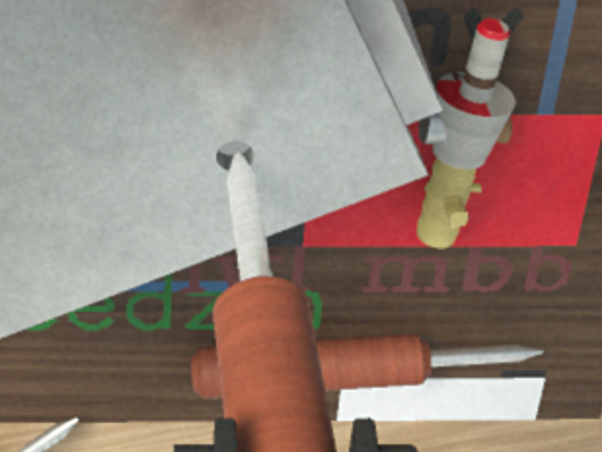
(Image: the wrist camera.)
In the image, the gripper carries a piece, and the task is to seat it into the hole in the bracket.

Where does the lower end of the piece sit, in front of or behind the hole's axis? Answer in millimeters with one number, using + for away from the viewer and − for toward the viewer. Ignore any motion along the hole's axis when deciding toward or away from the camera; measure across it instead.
-1.3

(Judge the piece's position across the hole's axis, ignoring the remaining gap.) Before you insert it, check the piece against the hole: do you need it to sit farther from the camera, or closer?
Farther

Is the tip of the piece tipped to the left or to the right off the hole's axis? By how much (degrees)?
Left, 1°

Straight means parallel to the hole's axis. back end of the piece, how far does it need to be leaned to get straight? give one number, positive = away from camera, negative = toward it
-5°

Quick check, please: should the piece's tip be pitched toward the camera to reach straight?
No

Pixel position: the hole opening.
(235, 156)

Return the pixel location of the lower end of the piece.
(237, 150)

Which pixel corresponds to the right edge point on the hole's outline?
(254, 154)

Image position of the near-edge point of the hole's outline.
(233, 141)

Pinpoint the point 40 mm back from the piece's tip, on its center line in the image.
(279, 429)

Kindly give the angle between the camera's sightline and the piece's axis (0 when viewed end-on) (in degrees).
42°

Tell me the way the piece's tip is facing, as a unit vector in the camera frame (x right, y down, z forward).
[-0.05, -0.59, 0.80]

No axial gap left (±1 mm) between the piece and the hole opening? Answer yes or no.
Yes

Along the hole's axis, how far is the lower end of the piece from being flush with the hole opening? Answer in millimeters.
0.5 mm

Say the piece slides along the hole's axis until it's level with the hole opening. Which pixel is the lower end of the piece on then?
(236, 147)

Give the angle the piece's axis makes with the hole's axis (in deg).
5°
